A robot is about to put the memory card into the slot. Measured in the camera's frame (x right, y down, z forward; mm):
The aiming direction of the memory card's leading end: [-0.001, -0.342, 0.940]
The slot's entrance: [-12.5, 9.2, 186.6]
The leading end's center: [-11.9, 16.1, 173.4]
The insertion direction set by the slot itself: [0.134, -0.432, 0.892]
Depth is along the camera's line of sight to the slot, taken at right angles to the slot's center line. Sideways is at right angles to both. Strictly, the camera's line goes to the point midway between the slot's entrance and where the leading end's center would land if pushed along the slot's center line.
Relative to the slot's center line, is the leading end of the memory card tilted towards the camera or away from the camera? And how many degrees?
8° away
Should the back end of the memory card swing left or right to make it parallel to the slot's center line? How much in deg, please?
5° left
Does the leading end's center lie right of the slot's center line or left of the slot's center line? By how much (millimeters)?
3 mm right
